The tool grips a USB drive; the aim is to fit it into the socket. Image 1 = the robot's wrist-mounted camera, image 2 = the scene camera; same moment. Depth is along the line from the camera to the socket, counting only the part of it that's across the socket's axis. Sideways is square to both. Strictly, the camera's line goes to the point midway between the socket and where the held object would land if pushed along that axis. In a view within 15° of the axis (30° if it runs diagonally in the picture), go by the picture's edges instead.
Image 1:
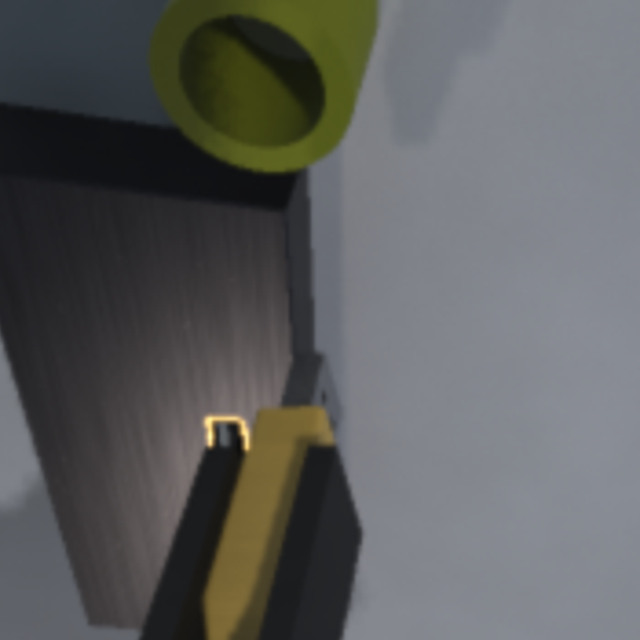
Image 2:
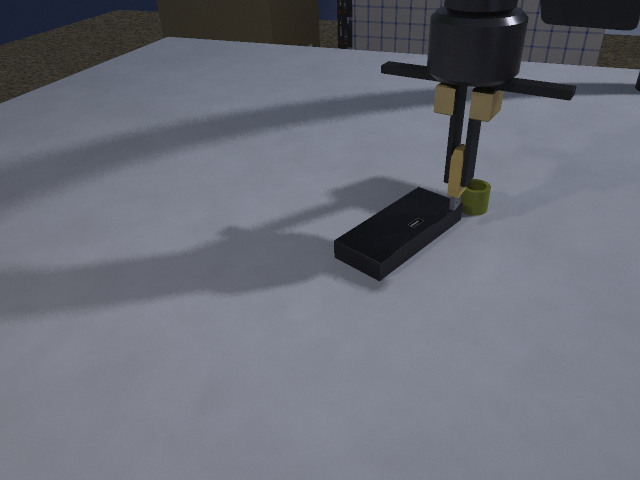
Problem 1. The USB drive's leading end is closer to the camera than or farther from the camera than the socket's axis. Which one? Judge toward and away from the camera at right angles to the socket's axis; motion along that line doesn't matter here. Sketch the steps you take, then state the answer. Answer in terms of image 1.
Image 1: leading end at [319, 383], socket at [229, 446]
Image 2: leading end at [454, 206], socket at [415, 222]
Let g be the gap along the axis, d the offset away from image 1's camera, and s the offset to the right in image 1
s ≈ 10.0 mm
In image 1 it looks -12.2 mm out along the axis: 0.76 g + 0.65 d - 0.02 s = -12.2
In image 2 it looks 14.2 mm out along the axis: 0.84 g - 0.37 d - 0.39 s = 14.2
Solving: g = 8.9 mm, d = -28.8 mm
=> closer
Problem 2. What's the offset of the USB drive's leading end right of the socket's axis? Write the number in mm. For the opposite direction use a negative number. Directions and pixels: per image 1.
+10.0
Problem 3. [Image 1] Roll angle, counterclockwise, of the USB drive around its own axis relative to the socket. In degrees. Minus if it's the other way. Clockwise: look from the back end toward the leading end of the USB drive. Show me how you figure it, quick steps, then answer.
Across its leading end, its midline runs from [303, 383] to [334, 382]
Matched to the socket, that would run from [302, 381] to [335, 384]
So it's rolled about 11° counterclockwise
=> +11
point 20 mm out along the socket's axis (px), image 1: [199, 542]
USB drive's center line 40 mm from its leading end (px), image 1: [262, 616]
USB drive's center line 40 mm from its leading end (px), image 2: [460, 158]
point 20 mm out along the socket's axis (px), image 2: [417, 199]
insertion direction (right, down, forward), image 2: [0.04, 0.82, 0.57]
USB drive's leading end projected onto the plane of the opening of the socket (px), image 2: [453, 216]
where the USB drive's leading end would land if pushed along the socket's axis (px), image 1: [329, 341]
